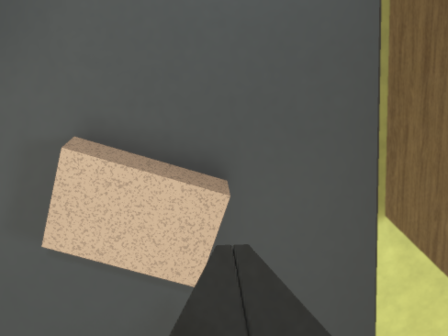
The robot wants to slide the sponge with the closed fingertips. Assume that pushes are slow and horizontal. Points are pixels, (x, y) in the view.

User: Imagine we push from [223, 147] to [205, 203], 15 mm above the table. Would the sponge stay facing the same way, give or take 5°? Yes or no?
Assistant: No
